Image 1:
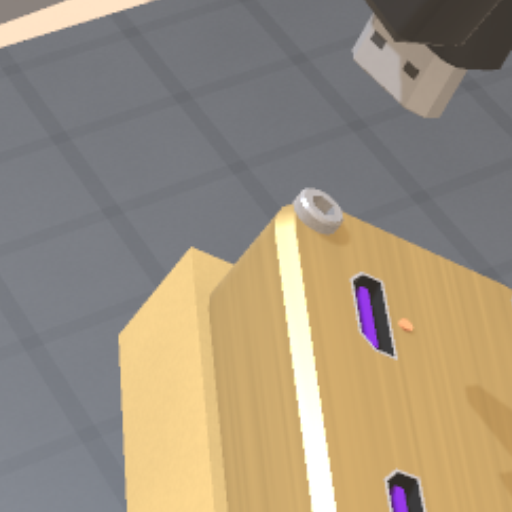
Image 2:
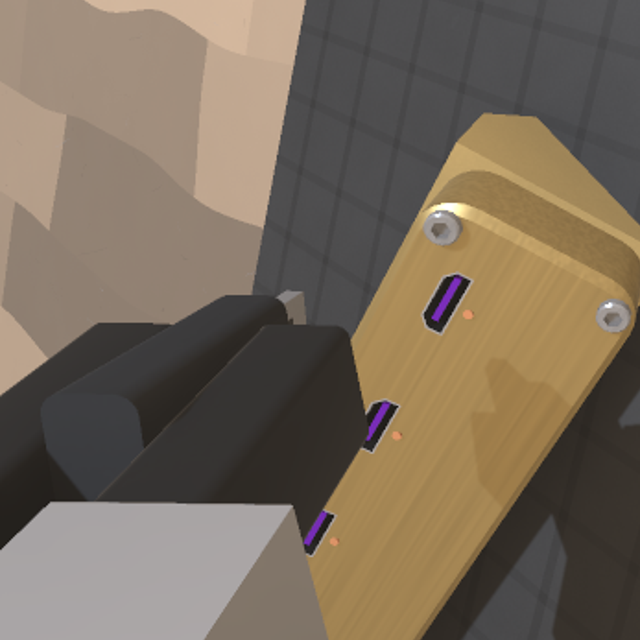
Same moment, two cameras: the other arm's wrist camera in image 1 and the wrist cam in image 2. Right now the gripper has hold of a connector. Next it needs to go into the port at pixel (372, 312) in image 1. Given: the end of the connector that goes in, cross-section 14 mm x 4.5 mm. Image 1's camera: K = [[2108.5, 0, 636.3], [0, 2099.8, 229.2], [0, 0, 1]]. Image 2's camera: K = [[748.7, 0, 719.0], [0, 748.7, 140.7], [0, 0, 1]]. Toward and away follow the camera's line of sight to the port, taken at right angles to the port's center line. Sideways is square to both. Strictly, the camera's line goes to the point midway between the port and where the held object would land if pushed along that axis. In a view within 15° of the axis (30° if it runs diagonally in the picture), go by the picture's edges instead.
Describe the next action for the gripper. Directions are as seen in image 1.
Swing the connector's rear end 9.2° right and 4.4° towards the camera, pivoting on its tip. Twist it 31.5° clockwise, as seen from its rear end. Shift the connector 16.9 mm right and 4.6 mm away from the camera. Then guide it straight in.
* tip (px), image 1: (389, 84)
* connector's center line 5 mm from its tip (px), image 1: (409, 51)
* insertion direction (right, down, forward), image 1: [-0.63, 0.67, 0.41]
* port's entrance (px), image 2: (444, 301)
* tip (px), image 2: (293, 332)
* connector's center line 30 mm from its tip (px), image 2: (146, 444)
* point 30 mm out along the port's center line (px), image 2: (379, 405)
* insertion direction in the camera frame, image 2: [0.00, -0.35, 0.94]
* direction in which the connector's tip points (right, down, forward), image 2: [0.01, -0.18, 0.98]
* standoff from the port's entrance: 28.6 mm
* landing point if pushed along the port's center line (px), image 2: (374, 244)
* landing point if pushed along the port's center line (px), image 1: (258, 241)
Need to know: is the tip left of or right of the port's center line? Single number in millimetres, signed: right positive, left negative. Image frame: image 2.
-17.3
